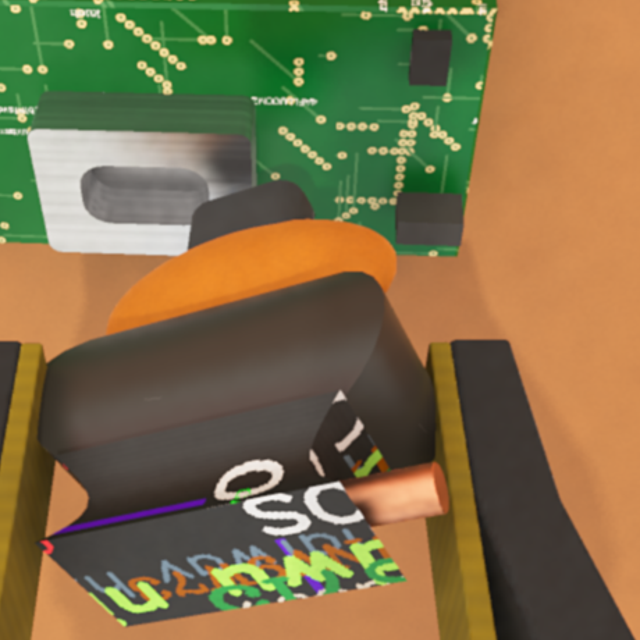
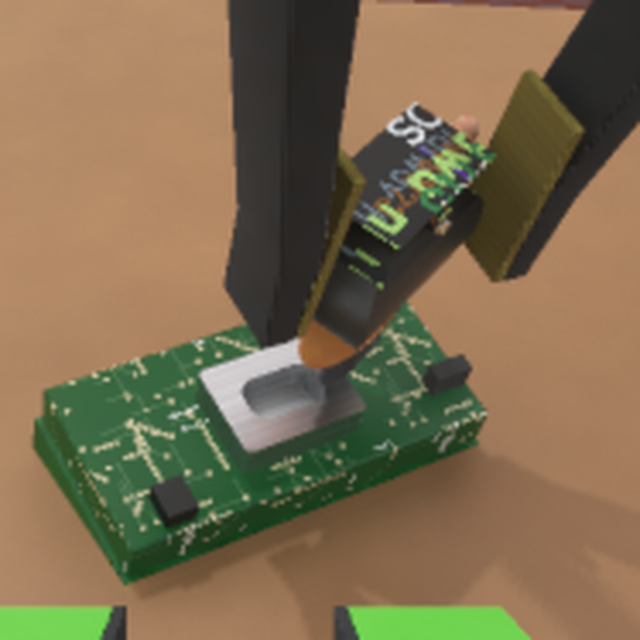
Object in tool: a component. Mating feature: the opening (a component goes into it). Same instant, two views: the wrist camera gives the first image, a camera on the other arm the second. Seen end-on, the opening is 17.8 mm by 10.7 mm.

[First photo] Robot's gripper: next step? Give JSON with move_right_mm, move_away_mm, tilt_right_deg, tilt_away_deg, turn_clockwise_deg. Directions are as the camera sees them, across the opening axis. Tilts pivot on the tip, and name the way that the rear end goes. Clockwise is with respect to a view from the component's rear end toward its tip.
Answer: {"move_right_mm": -14.8, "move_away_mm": 4.0, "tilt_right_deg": 0, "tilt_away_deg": 0, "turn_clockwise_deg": 24}
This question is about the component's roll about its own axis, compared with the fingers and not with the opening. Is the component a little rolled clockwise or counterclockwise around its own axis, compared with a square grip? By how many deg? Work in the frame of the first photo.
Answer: 24.6° counterclockwise
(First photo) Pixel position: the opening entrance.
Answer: (145, 196)
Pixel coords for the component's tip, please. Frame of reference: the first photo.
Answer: (253, 213)
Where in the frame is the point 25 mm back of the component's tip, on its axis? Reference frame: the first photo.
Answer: (240, 356)
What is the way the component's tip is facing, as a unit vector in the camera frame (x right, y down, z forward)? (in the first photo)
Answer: [0.07, -0.73, 0.68]
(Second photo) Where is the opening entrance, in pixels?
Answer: (283, 390)
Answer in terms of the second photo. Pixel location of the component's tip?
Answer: (344, 350)
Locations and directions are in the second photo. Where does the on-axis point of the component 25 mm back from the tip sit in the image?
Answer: (371, 273)
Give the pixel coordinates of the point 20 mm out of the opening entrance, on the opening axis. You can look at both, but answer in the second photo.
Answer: (300, 332)
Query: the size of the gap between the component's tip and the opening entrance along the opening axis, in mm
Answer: 5
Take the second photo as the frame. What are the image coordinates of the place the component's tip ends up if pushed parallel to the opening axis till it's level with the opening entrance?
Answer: (339, 363)
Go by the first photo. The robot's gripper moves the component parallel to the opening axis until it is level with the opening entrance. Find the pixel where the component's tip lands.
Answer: (255, 190)
